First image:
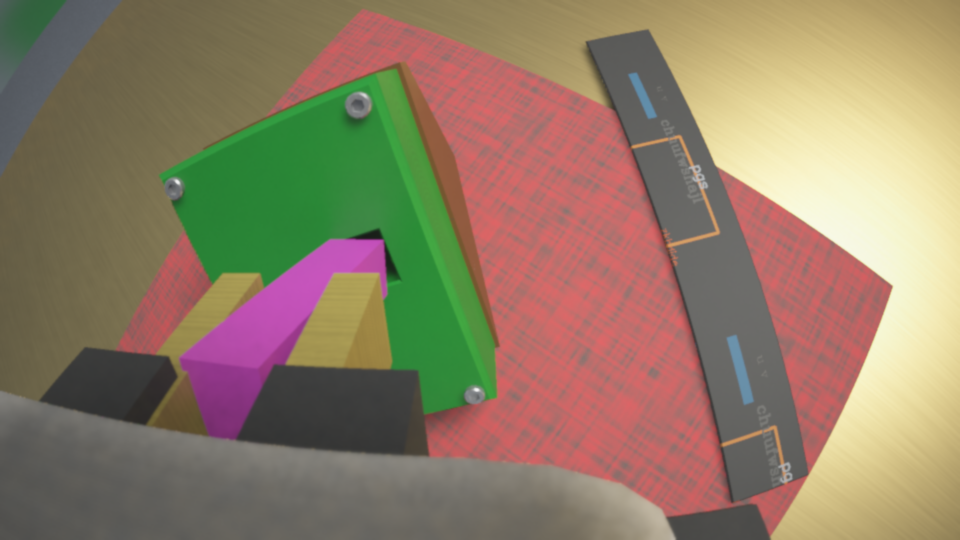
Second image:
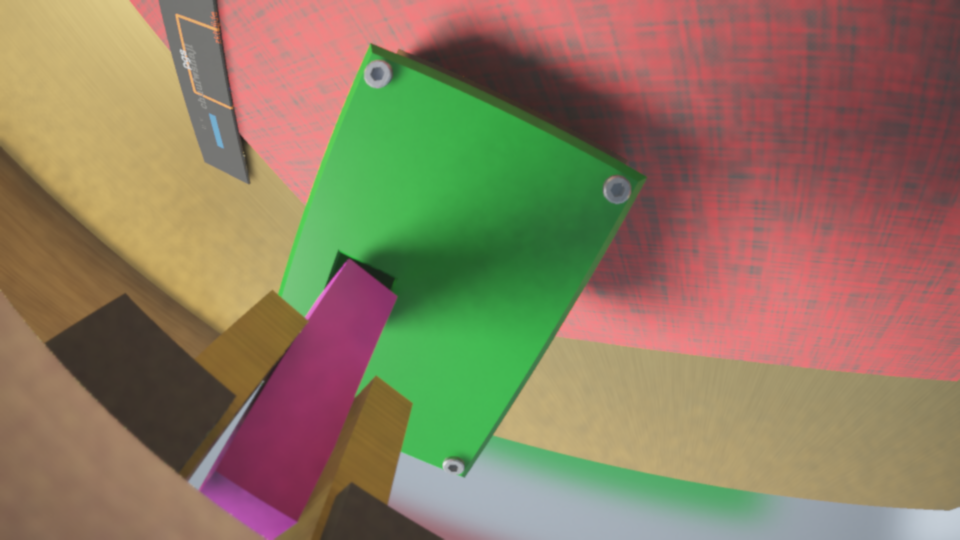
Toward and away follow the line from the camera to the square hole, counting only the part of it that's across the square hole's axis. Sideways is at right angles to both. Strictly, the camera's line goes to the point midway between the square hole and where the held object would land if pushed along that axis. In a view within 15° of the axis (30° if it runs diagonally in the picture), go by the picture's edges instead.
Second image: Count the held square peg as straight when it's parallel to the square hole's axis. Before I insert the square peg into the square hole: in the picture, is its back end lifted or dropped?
Dropped

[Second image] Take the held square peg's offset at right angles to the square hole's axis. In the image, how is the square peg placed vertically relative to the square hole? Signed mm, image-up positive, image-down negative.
-0.6 mm

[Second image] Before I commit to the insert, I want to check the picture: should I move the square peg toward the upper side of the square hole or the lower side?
Move it toward the upper side in the picture.

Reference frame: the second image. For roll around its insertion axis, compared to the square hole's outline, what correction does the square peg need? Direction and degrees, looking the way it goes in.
Counterclockwise 17°

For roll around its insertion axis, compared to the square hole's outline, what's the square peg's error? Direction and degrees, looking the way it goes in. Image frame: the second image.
Clockwise 17°

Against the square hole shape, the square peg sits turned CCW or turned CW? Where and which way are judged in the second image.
CW
